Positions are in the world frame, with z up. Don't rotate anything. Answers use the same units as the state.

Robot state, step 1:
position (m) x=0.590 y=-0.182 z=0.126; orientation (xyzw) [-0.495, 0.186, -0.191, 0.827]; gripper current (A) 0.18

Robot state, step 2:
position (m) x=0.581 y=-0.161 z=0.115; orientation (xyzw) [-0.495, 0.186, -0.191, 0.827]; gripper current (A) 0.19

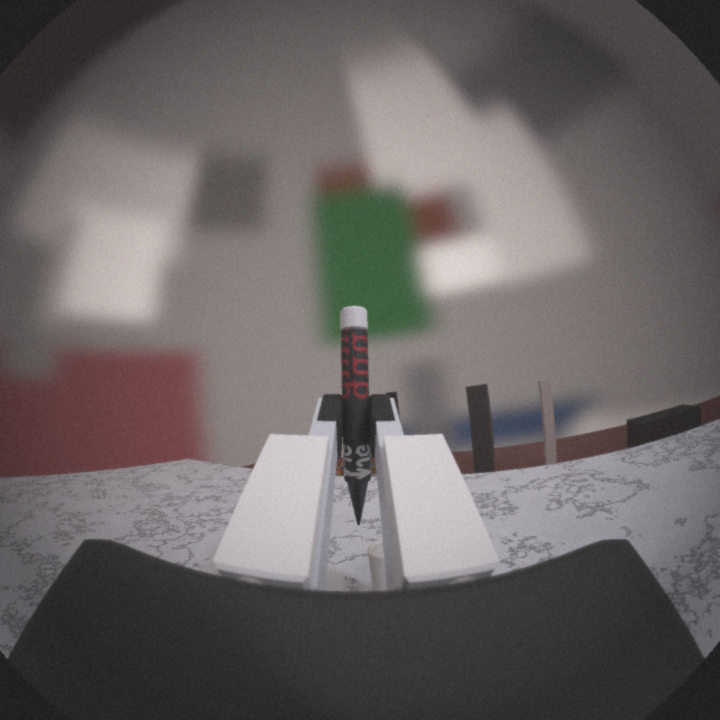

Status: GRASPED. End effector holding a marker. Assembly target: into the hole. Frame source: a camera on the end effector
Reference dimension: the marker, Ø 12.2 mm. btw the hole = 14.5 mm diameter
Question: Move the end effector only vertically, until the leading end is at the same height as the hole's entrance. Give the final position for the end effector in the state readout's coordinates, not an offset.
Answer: x=0.581 y=-0.161 z=0.104
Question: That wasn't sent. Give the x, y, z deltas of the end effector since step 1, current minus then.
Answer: x=-0.009 y=0.021 z=-0.011
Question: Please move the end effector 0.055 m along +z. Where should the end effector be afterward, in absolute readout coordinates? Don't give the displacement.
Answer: x=0.581 y=-0.161 z=0.170
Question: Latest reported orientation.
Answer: [-0.495, 0.186, -0.191, 0.827]
